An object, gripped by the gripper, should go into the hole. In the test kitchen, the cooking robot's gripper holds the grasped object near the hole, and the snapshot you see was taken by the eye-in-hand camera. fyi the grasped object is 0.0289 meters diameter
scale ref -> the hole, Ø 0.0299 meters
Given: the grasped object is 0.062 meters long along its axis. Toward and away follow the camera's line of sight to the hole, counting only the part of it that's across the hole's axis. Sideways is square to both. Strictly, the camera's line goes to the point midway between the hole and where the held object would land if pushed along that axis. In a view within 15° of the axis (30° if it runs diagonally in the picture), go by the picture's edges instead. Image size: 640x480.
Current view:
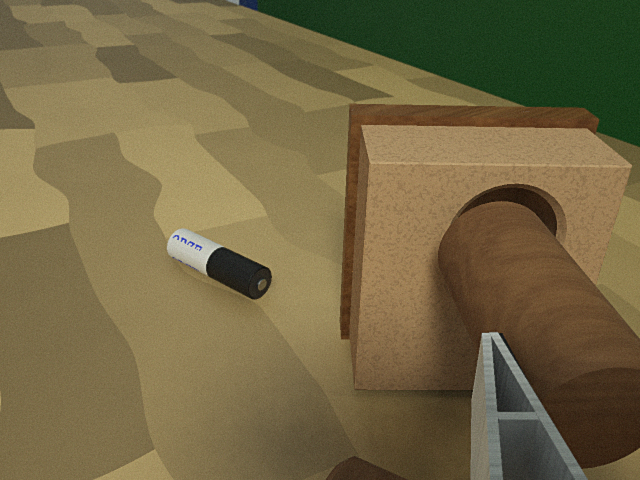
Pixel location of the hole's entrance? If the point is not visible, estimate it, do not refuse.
[505, 239]
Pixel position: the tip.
[489, 247]
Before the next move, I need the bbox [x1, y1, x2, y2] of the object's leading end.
[443, 205, 535, 285]
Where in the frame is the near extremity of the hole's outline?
[483, 198]
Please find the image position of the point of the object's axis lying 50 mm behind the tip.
[569, 375]
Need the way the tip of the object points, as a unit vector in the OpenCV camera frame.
[-0.07, -0.50, 0.86]
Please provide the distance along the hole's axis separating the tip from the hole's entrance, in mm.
8.0 mm
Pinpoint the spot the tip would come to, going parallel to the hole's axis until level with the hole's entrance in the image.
[482, 232]
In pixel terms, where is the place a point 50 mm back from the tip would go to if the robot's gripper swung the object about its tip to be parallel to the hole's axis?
[556, 376]
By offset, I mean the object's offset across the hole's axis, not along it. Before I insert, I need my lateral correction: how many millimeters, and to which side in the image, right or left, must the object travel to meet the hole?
4.8 mm, right
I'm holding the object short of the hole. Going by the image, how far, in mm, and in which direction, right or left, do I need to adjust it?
4.8 mm, right
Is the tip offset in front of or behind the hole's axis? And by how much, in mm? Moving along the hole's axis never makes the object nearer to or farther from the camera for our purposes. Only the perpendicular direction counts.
in front, 5.5 mm
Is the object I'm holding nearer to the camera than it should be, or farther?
It's nearer than it should be.
